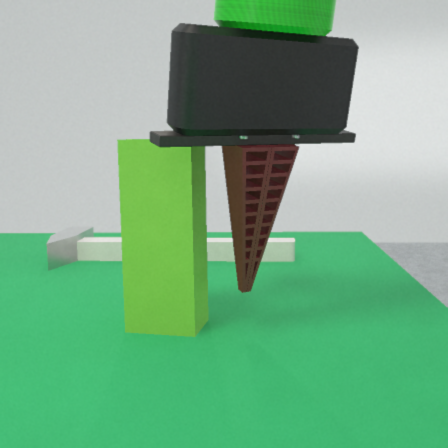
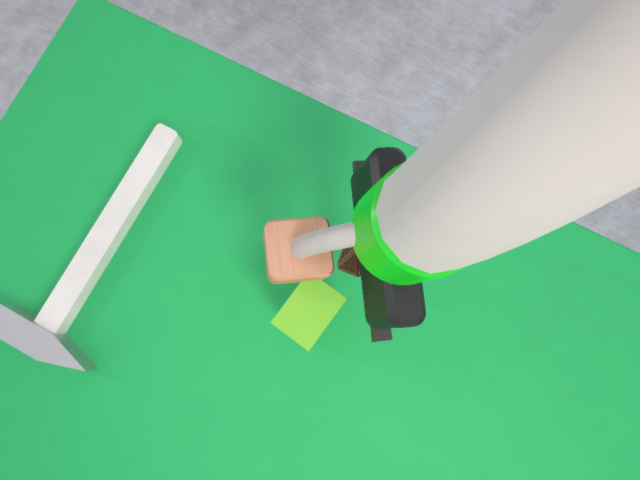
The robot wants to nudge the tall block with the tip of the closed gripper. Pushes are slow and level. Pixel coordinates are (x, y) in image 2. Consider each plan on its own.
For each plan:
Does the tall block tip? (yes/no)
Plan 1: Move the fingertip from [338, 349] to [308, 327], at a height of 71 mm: yes
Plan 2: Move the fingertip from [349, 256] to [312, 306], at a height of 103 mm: yes
